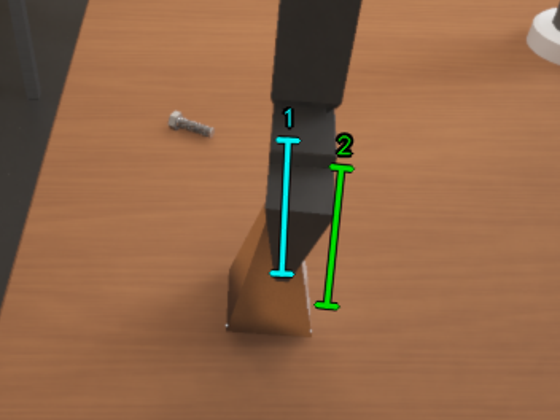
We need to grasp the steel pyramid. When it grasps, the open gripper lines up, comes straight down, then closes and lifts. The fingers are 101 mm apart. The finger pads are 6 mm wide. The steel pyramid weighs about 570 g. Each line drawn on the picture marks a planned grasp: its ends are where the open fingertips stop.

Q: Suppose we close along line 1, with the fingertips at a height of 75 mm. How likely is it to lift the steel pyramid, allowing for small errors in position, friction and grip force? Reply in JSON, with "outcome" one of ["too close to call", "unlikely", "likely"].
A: {"outcome": "likely"}
